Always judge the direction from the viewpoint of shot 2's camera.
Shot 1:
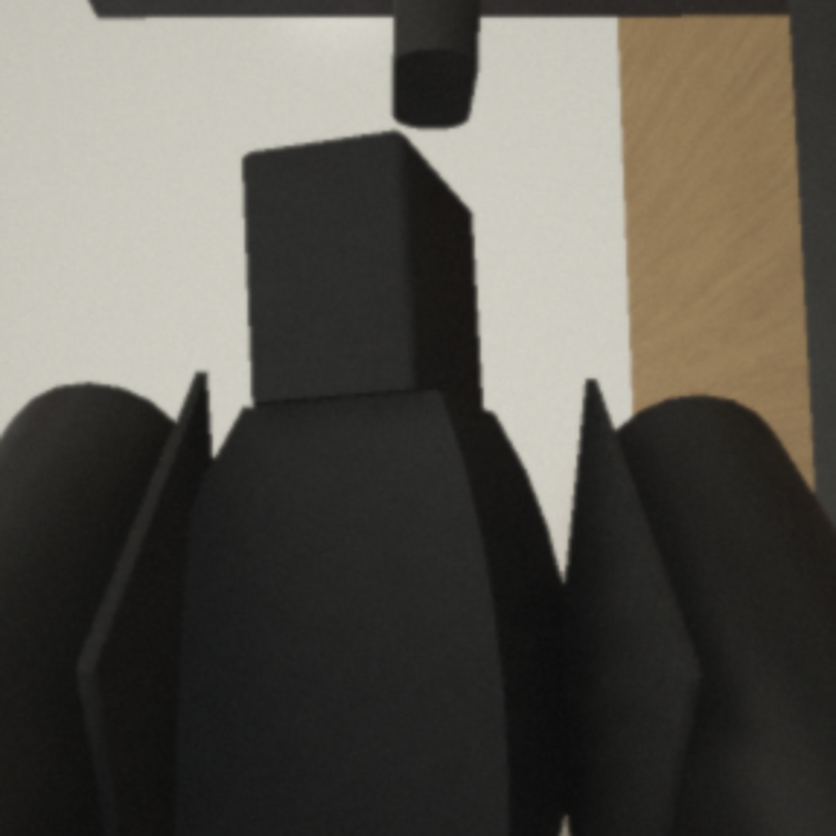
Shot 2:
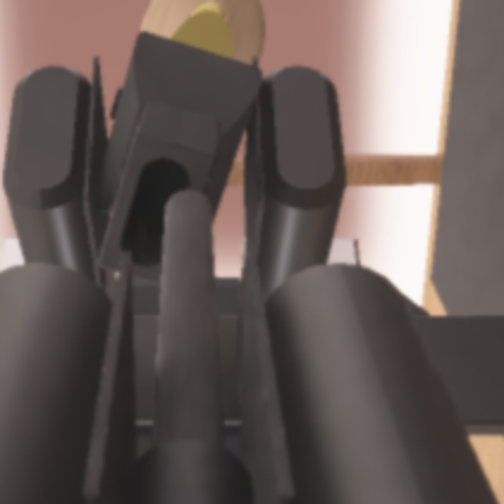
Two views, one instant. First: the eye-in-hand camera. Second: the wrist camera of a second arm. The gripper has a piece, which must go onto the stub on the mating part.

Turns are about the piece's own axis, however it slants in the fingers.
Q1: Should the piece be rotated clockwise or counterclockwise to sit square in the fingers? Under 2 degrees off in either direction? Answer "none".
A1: Counterclockwise
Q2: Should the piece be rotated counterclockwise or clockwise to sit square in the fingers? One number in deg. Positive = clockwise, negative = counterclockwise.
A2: -16.8
